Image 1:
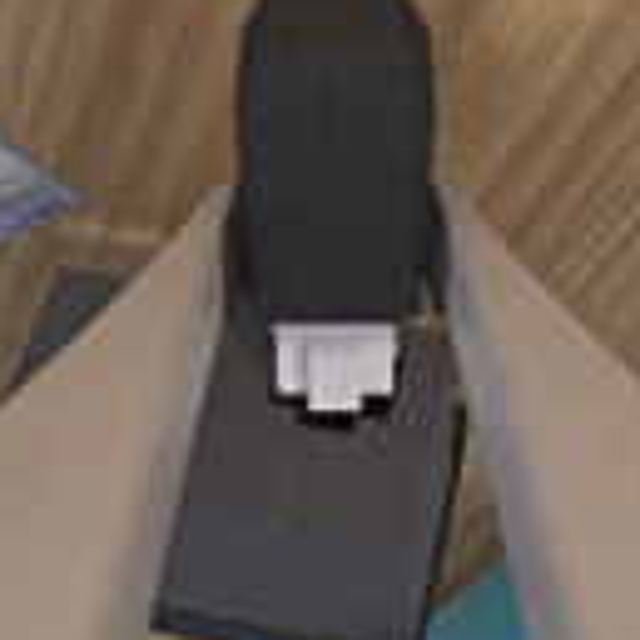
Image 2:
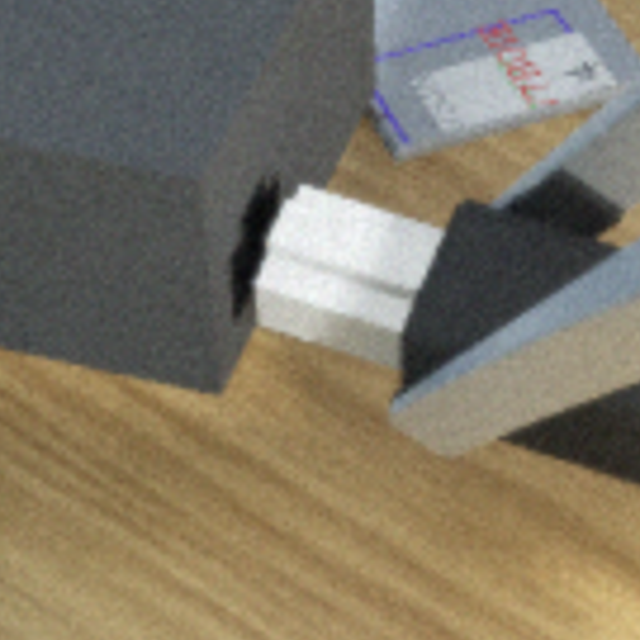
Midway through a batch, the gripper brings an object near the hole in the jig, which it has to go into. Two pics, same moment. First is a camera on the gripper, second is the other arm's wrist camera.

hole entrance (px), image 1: [336, 380]
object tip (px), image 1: [335, 368]
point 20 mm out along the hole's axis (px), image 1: [323, 267]
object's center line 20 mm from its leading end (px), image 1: [335, 236]
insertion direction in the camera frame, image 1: [0.06, 0.73, 0.68]
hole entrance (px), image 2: [255, 248]
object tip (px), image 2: [277, 254]
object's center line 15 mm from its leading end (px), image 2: [429, 303]
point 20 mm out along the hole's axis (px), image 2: [461, 291]
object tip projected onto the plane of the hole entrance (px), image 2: [255, 249]
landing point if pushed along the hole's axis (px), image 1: [336, 379]
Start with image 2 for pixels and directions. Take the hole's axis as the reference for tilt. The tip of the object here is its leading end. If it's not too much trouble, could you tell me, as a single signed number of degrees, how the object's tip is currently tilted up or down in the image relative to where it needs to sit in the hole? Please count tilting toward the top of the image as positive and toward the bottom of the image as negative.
+6°
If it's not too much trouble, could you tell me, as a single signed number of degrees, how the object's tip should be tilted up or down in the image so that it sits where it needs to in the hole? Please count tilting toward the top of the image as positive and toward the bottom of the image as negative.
-6°
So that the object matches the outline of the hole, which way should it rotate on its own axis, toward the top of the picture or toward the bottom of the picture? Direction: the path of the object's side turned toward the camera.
up
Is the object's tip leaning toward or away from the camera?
It's leaning toward the camera.
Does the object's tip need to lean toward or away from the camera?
It needs to lean away from the camera.
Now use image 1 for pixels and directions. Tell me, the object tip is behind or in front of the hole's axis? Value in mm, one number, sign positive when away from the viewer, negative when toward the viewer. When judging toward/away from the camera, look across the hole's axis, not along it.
0.1
